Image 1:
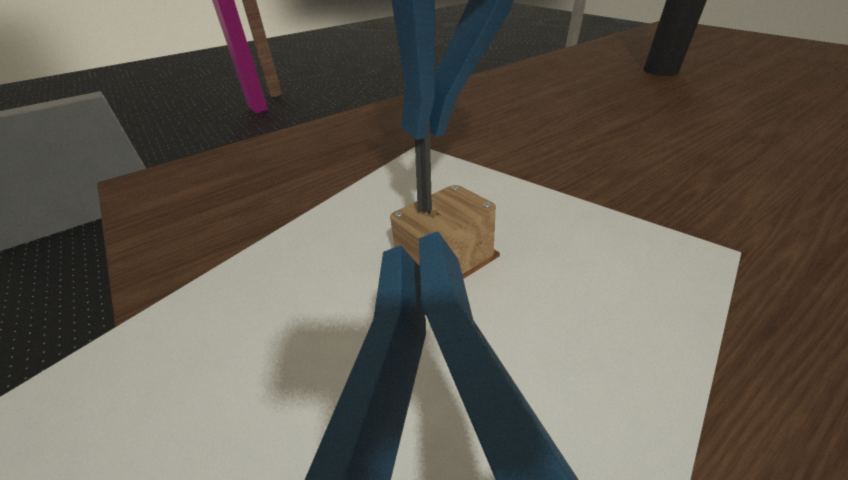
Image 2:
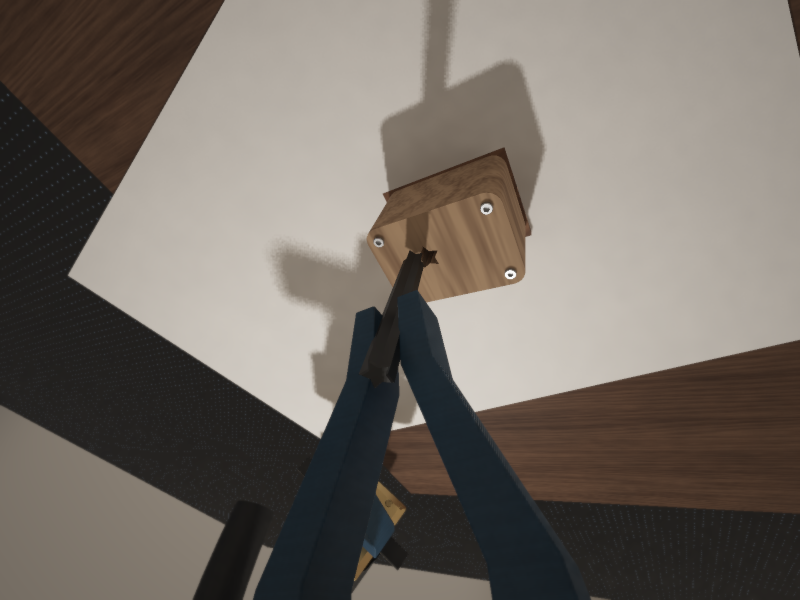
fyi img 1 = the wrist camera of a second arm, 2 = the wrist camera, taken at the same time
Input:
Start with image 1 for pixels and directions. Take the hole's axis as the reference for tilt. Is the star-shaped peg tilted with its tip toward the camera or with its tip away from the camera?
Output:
It's tilted 14° with its tip toward the camera.
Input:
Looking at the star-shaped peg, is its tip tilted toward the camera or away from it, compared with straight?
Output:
toward
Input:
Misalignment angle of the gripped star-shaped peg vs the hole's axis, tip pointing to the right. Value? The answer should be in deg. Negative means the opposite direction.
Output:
-3
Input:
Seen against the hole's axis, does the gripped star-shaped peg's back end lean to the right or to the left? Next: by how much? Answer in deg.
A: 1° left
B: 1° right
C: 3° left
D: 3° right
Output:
D
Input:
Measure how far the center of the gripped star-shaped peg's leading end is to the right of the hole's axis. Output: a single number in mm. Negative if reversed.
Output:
-5
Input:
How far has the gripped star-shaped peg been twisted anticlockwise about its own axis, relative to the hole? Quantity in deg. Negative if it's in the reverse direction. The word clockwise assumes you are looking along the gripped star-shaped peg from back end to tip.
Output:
2
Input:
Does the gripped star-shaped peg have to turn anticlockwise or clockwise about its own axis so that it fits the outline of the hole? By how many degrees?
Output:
2° clockwise
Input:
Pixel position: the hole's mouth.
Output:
(432, 213)
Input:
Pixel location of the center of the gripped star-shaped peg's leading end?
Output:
(424, 210)
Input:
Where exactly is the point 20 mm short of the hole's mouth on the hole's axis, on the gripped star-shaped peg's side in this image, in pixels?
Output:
(430, 183)
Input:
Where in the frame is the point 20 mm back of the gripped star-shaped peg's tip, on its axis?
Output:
(423, 176)
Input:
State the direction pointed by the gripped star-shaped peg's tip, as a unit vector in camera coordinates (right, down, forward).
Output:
[0.03, 0.92, 0.39]
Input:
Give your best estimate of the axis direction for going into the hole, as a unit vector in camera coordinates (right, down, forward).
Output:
[0.08, 0.79, 0.60]
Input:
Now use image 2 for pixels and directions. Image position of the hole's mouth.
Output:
(427, 257)
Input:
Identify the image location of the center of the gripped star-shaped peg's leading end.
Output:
(414, 259)
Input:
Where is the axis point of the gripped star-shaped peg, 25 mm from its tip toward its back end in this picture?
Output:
(405, 285)
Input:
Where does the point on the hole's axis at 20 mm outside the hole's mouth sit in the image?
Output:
(416, 287)
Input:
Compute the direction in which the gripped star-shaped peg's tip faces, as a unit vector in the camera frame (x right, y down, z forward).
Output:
[0.15, -0.45, 0.88]
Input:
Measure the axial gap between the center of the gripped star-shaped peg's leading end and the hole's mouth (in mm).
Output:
3
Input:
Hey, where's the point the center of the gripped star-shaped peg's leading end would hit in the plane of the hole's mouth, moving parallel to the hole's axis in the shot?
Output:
(416, 255)
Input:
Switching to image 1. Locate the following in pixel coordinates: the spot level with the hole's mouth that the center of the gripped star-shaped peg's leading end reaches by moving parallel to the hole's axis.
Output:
(425, 214)
